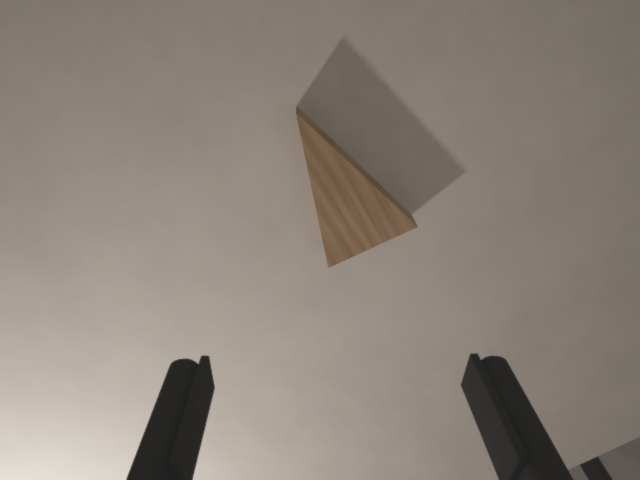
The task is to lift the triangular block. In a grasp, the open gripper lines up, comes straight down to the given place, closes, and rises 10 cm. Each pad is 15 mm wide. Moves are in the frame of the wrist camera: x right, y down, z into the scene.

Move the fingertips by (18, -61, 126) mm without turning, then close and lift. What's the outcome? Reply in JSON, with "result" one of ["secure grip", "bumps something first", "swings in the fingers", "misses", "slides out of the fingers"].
{"result": "secure grip"}

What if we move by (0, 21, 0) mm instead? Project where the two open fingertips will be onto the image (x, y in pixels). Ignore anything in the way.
(212, 439) and (464, 435)

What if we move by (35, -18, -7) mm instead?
(328, 318) and (593, 316)
